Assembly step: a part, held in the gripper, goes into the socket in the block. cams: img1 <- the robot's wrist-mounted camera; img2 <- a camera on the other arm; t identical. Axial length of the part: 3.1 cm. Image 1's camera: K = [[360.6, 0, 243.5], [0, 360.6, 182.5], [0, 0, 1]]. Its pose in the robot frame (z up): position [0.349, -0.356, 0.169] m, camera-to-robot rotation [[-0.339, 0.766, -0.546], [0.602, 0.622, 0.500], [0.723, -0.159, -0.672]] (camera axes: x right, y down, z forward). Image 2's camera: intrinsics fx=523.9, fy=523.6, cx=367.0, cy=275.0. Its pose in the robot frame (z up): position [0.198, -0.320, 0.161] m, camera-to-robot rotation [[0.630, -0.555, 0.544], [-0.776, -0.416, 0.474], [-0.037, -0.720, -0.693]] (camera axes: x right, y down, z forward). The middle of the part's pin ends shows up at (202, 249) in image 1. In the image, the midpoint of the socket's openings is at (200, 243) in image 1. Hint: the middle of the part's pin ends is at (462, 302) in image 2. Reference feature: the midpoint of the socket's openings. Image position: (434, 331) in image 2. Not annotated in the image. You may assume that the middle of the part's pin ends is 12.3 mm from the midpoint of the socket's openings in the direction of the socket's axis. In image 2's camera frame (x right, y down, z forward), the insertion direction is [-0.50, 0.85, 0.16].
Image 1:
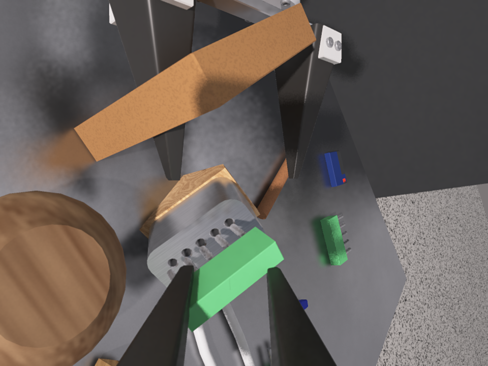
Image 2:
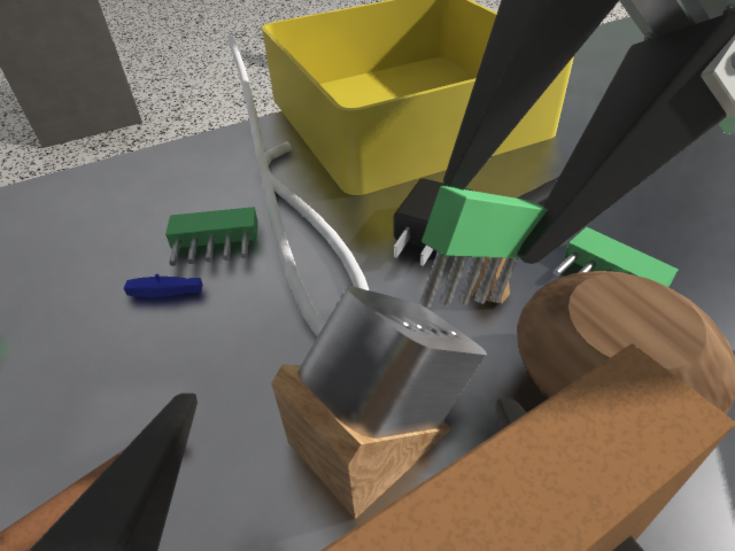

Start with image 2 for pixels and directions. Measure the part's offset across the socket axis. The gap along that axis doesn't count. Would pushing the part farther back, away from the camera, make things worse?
No
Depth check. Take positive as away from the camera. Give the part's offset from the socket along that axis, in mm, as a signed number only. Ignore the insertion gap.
-3.5
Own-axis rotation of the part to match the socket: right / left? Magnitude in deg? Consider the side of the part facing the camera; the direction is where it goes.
8.4 deg right
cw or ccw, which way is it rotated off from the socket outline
cw
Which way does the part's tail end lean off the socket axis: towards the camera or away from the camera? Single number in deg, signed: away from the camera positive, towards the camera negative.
-12.0
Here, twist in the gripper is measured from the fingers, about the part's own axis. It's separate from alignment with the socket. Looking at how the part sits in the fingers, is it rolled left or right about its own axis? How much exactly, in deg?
29.1 deg right
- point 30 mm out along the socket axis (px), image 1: (208, 283)
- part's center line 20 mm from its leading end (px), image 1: (221, 271)
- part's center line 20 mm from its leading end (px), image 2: (487, 237)
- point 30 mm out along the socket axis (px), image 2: (487, 245)
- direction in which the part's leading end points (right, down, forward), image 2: [-0.28, 0.90, 0.32]
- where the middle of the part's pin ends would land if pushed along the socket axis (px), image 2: (440, 337)
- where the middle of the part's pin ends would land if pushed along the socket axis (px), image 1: (199, 234)
